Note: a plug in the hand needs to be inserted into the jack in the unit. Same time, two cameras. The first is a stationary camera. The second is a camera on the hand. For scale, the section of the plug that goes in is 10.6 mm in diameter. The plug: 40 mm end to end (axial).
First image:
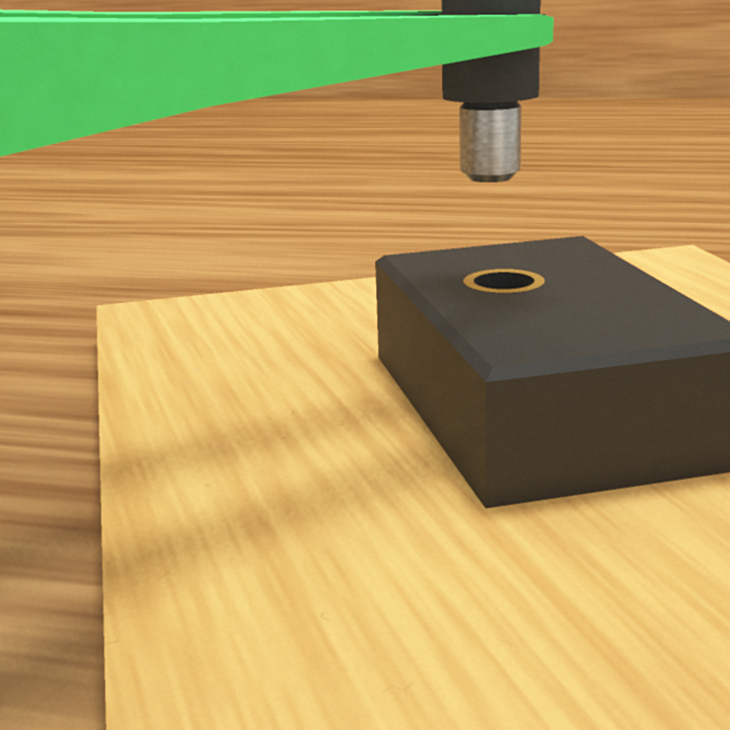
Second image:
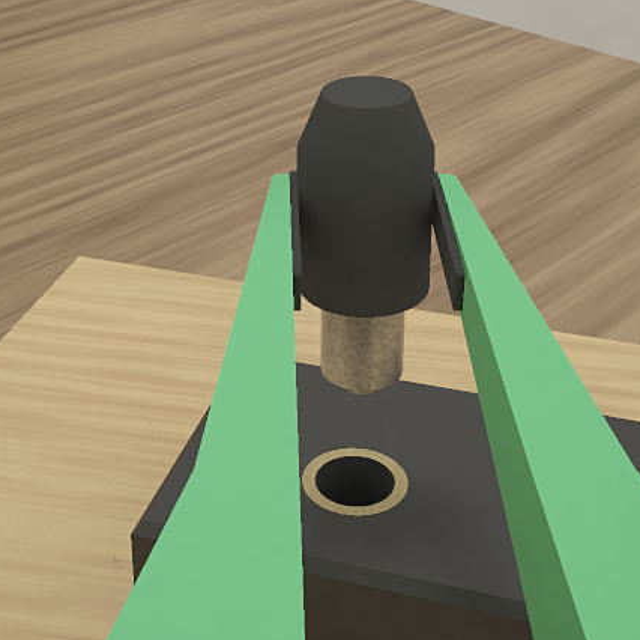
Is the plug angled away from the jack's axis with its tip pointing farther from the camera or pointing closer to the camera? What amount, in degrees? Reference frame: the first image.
closer, 1.1 deg

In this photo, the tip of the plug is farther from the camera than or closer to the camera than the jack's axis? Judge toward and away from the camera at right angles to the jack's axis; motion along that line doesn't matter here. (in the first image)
closer

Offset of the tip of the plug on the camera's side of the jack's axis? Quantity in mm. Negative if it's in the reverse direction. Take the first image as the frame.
2.1
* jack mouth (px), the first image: x=503, y=280
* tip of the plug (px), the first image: x=490, y=178
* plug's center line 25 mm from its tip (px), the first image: x=490, y=29
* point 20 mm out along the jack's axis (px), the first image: x=504, y=171
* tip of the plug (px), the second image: x=361, y=378
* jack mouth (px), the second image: x=354, y=480
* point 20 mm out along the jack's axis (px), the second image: x=359, y=359
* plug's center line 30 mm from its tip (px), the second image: x=365, y=167
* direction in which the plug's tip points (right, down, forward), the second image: [0.02, 0.90, 0.44]
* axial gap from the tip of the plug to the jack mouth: 19.3 mm
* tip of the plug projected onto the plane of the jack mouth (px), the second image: x=357, y=496
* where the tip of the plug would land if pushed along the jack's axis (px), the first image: x=489, y=284

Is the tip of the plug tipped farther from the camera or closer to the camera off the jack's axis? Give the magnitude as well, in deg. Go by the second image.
closer, 0.5 deg
